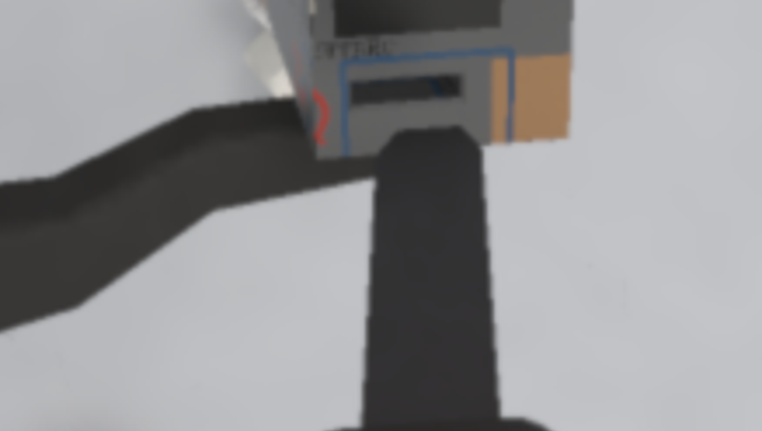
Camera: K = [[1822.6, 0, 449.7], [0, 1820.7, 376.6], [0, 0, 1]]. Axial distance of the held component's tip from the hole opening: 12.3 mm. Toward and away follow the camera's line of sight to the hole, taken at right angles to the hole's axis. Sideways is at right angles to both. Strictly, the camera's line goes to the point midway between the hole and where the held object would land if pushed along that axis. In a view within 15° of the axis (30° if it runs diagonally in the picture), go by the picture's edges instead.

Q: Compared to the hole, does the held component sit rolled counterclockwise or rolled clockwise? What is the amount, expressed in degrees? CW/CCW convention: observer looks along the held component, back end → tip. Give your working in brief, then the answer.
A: Across its tip, its midline runs from [397, 133] to [460, 128]
Matched to the hole, that would run from [397, 131] to [460, 130]
So it's rolled about 4° counterclockwise
Answer: Counterclockwise, 4°

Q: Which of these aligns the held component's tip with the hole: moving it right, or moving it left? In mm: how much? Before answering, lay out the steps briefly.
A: Tip at [429, 130], hole at [407, 91]
Gap along the axis ≈ 12.3 mm
Pushed straight in, it lands at [410, 92]
Its miss has a component of 2.4 px right
Scale that way ≈ 8.17 px/mm
Offset = 2.4 / 8.17 = 0.3 mm
Answer: Left, 0.3 mm

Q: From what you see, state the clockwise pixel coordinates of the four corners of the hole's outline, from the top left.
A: [352, 83], [461, 75], [461, 99], [352, 107]

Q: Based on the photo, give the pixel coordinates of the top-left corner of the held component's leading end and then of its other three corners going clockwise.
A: [397, 129], [460, 125], [460, 131], [398, 136]

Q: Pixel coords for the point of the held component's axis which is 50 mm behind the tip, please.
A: [430, 343]

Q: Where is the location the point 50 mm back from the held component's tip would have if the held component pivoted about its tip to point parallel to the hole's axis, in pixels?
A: [529, 336]
